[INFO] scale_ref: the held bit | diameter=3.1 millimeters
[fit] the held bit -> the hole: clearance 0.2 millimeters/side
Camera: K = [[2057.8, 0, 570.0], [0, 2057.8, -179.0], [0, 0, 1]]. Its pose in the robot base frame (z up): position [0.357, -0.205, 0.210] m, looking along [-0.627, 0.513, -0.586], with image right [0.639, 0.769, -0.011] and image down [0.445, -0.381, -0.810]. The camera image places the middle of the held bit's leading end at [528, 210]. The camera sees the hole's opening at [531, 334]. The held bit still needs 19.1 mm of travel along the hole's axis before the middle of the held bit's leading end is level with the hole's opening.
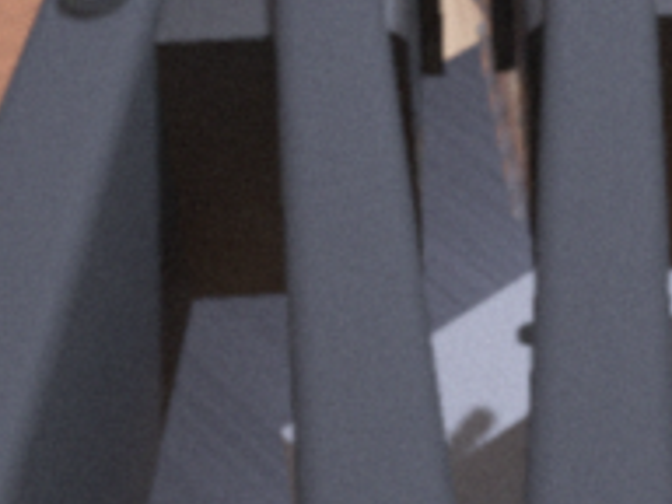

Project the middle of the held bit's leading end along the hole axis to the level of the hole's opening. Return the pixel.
[532, 337]
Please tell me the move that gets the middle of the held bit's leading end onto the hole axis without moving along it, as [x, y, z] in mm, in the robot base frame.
[-0.4, 0.2, 0.0]
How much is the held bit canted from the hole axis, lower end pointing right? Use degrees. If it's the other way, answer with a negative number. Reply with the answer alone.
6
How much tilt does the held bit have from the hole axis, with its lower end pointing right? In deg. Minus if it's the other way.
6
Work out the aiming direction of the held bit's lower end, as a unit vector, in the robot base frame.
[0.06, 0.09, -0.99]
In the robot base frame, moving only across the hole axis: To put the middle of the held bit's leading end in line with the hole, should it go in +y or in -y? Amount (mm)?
+y, 0.2 mm
